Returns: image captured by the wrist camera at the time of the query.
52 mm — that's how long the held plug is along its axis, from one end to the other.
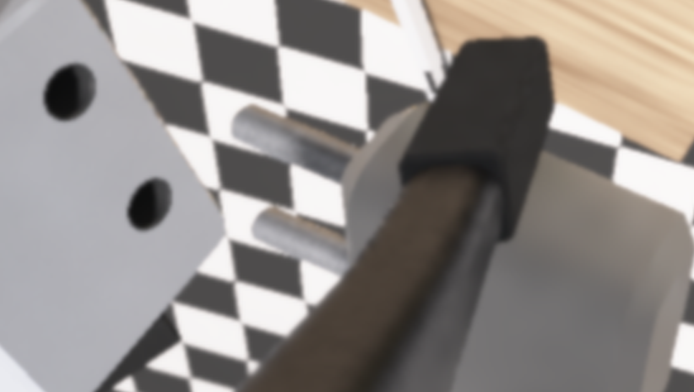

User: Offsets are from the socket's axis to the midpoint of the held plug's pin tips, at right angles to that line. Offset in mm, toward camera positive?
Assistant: -6 mm
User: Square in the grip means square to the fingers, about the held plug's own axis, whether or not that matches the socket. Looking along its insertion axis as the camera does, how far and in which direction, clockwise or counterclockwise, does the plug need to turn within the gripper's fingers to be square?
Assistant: It needs to turn 18° clockwise in the fingers.
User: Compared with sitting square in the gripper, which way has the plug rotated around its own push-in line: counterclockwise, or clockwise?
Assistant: It has rotated counterclockwise, by 18 degrees.
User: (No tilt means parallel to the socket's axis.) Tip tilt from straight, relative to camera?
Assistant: 13° toward the camera.
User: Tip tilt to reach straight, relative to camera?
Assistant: 13° away from the camera.
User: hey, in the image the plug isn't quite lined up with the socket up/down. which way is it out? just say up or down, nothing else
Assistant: up
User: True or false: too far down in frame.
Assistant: False
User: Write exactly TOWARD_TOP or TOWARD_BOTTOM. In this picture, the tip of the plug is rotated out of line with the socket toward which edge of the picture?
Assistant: TOWARD_TOP
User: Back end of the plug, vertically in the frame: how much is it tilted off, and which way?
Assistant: 9°, down
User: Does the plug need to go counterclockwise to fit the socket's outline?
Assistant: Yes
